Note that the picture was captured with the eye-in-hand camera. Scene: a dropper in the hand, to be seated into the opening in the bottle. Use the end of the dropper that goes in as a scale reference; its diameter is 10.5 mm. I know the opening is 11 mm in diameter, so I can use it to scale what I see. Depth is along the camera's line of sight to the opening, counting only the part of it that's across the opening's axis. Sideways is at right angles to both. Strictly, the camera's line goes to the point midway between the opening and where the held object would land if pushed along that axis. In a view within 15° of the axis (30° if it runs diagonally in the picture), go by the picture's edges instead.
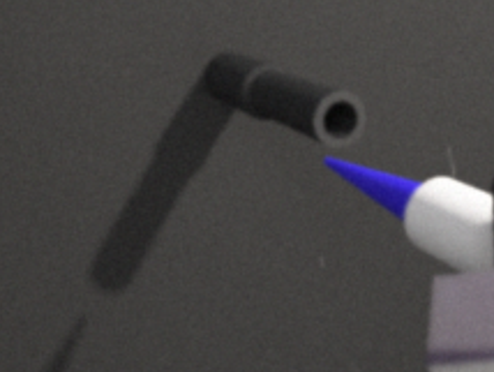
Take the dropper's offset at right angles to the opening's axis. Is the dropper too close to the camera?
Yes.

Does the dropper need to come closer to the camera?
No.

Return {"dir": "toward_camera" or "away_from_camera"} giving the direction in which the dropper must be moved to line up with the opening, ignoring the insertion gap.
{"dir": "away_from_camera"}

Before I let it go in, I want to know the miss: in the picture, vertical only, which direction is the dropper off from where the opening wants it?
Down

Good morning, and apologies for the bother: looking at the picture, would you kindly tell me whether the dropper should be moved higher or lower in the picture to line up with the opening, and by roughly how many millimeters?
Higher, by 12.0 mm

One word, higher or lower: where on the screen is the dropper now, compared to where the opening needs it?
lower
